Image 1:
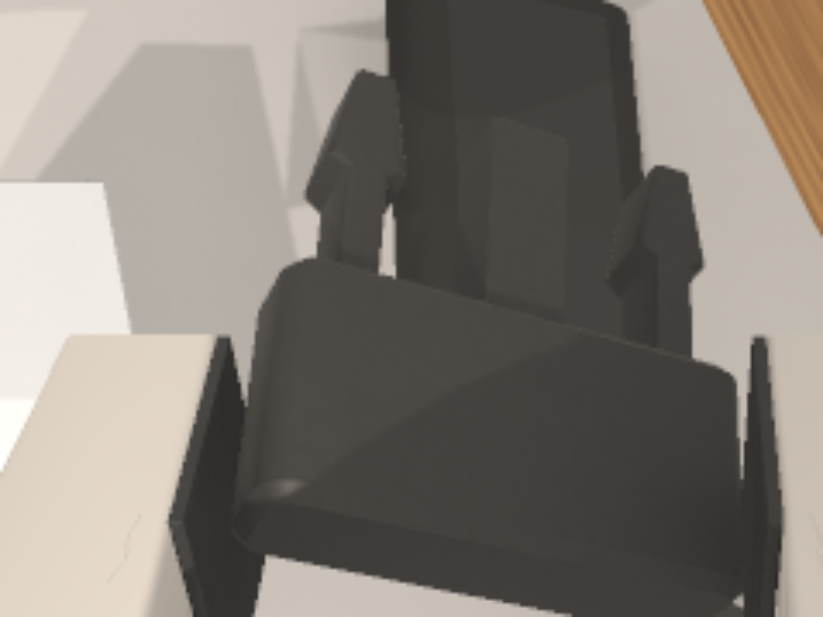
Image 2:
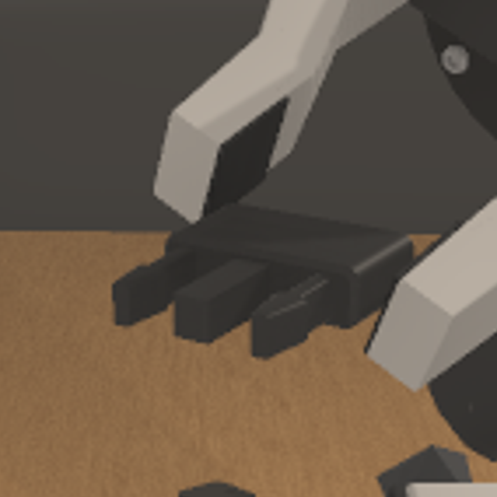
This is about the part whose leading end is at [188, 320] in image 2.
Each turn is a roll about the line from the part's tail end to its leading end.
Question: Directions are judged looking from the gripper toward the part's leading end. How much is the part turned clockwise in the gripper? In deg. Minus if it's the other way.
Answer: +26
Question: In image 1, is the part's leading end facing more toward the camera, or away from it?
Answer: away
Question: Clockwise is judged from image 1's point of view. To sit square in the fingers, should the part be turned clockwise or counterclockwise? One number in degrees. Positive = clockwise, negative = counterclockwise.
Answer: -26
